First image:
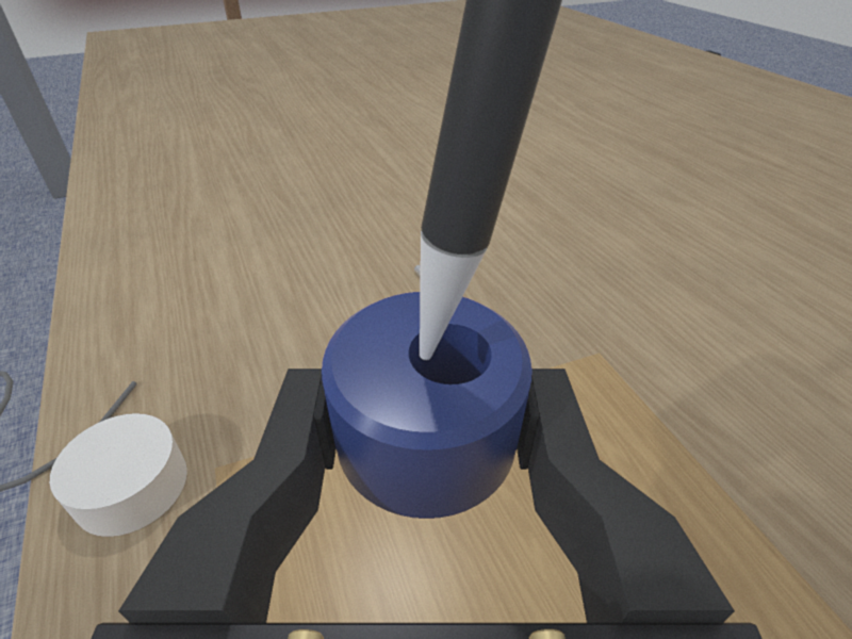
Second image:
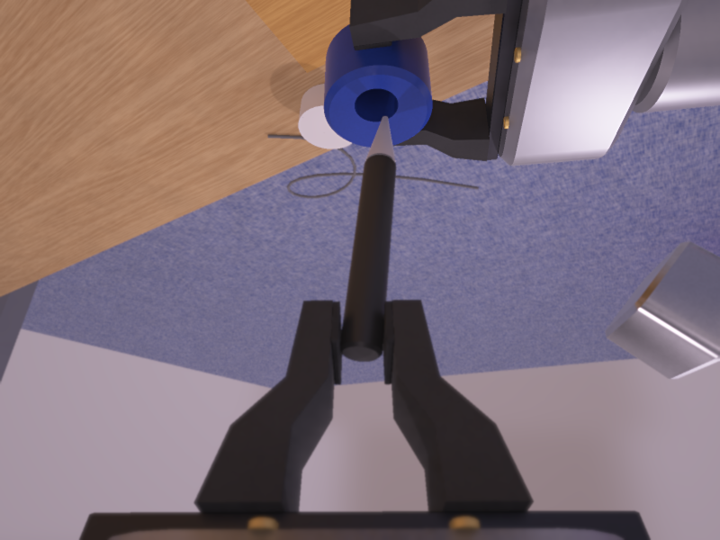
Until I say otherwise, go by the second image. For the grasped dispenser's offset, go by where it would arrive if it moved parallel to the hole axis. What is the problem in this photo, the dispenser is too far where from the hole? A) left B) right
B
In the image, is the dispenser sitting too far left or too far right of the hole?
Right
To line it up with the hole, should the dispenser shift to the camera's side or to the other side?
the camera's side
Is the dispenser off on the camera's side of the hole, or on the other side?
the other side
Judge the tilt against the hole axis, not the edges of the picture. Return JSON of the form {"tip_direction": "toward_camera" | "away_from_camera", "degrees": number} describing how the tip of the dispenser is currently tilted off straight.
{"tip_direction": "away_from_camera", "degrees": 10}
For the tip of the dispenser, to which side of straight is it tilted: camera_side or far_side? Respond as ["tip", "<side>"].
["tip", "far_side"]
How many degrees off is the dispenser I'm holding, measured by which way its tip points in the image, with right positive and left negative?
5°
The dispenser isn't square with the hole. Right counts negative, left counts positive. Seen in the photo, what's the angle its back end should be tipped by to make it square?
-5°
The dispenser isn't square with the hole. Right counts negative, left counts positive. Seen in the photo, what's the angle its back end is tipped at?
5°
